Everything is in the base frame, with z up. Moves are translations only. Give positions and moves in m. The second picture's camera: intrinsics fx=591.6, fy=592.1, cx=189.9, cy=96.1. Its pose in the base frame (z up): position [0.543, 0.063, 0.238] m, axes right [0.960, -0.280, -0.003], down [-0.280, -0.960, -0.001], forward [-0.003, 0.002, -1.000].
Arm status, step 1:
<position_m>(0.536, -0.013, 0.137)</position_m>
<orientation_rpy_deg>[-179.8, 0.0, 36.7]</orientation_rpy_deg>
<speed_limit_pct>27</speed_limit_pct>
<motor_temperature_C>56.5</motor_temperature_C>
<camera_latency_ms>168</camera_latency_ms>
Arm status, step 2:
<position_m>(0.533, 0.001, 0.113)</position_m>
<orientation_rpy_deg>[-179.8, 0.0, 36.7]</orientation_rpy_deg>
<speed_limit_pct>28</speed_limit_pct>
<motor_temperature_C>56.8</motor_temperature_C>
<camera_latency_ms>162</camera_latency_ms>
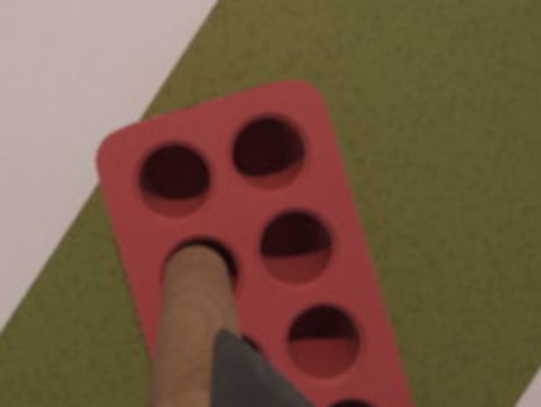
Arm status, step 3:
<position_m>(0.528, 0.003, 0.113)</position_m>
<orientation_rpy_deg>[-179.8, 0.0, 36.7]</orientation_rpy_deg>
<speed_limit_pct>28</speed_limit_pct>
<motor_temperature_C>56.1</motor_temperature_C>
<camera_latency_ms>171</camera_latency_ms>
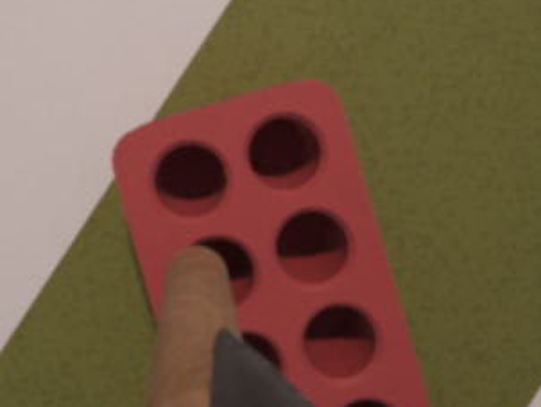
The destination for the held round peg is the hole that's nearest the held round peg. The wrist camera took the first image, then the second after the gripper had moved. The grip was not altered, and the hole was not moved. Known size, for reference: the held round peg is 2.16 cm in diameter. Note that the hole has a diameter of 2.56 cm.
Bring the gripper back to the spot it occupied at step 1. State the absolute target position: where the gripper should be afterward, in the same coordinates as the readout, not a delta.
(0.536, -0.013, 0.137)
